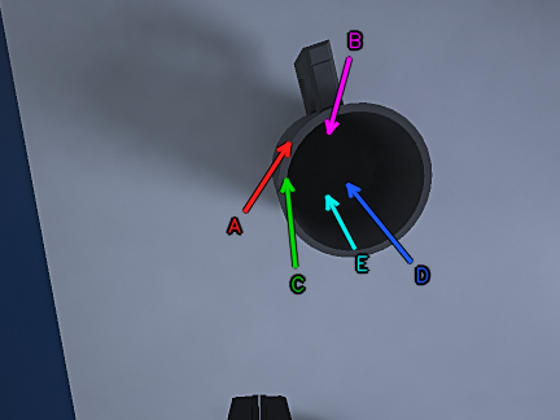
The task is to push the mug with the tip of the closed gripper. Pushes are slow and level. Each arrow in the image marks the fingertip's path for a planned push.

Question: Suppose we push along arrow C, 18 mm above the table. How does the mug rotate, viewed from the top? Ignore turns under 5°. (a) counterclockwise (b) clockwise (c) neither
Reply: b
